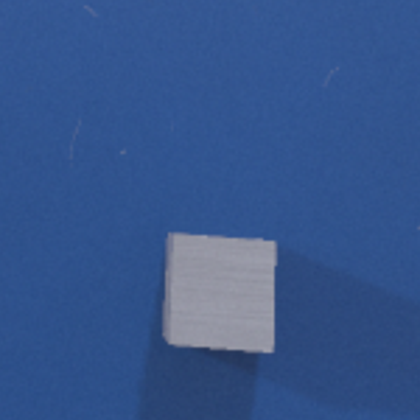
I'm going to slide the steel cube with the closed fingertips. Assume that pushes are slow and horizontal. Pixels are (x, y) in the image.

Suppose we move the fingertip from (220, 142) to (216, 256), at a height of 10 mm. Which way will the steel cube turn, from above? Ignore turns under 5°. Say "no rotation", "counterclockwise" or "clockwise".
no rotation
